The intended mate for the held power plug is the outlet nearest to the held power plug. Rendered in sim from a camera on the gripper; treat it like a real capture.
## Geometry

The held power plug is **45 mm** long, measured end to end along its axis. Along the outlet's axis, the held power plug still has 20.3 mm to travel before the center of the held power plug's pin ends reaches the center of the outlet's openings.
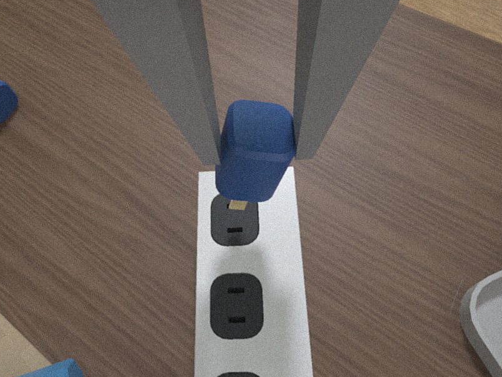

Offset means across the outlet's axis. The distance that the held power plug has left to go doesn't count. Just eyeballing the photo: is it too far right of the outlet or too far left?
It's too far right.

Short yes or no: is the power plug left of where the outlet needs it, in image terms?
No

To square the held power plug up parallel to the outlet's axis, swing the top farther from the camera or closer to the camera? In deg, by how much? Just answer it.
closer, 1°

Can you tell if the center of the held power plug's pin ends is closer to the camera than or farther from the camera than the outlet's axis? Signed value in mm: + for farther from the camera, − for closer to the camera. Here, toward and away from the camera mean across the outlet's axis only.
0.8

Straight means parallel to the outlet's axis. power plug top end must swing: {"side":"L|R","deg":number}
{"side":"L","deg":16}

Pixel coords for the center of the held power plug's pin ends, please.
(236, 195)

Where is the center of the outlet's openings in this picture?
(234, 217)

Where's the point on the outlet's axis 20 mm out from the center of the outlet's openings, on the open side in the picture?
(230, 198)

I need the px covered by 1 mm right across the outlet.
2.1

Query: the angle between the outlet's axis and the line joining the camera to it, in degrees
25°

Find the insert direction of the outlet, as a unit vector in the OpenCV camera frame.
[0.09, 0.42, 0.90]

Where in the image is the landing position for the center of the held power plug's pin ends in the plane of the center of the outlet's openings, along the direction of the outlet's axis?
(239, 215)

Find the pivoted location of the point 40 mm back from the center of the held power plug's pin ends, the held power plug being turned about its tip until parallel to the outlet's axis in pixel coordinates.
(227, 141)
